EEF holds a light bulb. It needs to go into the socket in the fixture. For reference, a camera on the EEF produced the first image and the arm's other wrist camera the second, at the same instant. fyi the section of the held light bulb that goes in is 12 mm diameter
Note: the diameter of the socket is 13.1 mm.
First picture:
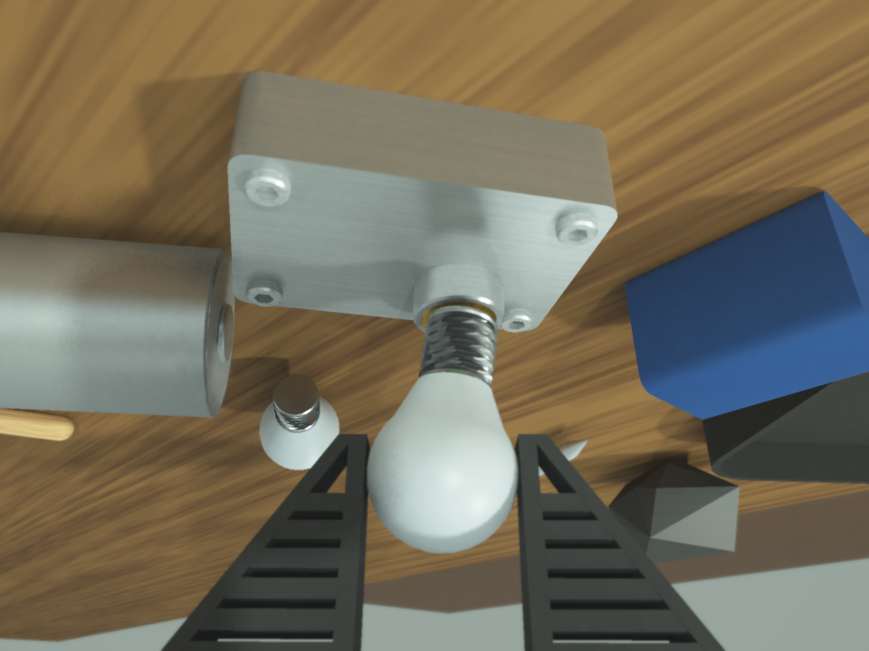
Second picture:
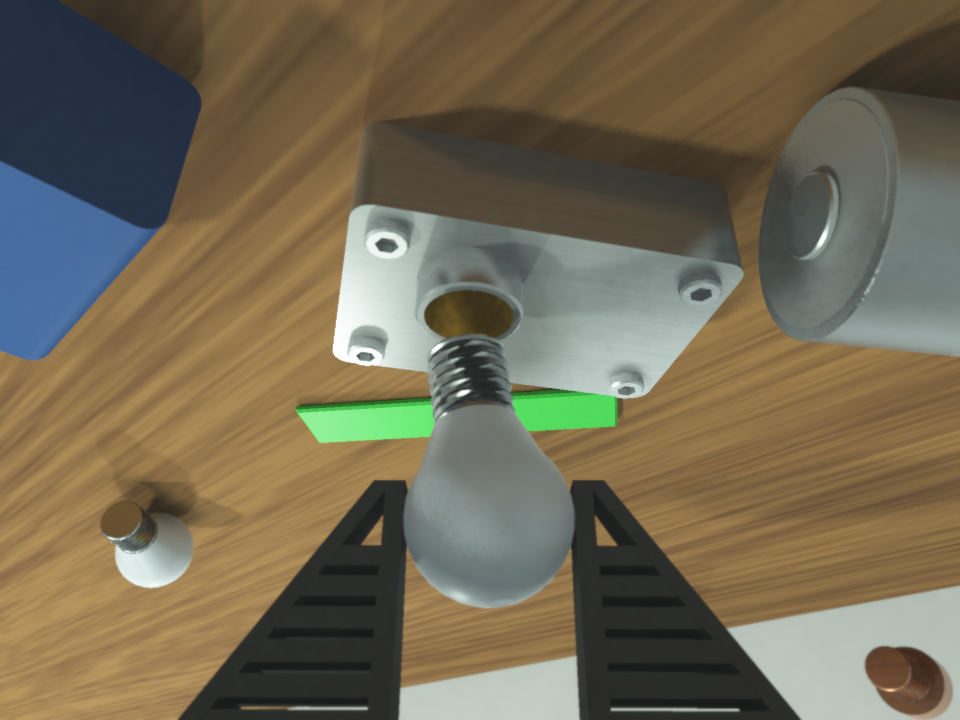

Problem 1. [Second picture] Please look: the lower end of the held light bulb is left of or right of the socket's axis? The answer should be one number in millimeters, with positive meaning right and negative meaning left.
-0.3

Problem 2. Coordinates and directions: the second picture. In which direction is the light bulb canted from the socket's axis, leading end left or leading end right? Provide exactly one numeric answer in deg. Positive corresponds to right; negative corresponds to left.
-8

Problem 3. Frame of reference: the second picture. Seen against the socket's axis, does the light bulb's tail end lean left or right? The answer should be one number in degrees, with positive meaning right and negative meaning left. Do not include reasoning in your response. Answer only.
8

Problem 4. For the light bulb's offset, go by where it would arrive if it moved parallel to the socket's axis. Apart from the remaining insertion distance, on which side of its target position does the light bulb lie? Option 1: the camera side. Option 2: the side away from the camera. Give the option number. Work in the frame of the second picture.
2

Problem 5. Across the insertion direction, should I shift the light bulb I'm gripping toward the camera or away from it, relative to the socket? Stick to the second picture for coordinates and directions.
I should shift it toward the camera.

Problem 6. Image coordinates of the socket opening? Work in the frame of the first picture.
[458, 320]

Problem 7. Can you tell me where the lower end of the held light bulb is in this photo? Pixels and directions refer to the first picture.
[463, 322]

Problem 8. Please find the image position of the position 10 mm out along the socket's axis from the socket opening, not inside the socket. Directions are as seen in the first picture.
[460, 373]

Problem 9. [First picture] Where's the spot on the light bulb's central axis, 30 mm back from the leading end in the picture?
[438, 502]

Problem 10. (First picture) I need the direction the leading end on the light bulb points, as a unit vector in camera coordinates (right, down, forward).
[0.14, -0.87, 0.48]

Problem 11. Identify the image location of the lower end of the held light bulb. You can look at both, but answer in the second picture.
[465, 353]

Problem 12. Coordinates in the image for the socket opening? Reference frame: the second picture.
[469, 317]

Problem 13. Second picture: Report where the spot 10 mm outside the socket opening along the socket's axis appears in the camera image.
[467, 376]

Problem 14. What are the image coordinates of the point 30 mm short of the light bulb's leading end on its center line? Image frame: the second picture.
[493, 549]

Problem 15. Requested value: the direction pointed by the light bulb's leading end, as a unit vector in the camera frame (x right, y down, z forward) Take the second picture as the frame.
[-0.13, -0.84, 0.53]

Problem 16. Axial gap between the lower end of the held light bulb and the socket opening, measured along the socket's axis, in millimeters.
3.1 mm

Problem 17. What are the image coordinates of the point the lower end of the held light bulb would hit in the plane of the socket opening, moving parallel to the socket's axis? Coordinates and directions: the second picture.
[466, 336]

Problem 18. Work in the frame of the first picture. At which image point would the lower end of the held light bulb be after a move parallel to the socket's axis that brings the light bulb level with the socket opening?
[462, 306]

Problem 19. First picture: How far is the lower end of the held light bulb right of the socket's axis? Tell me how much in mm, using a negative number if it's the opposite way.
0.7
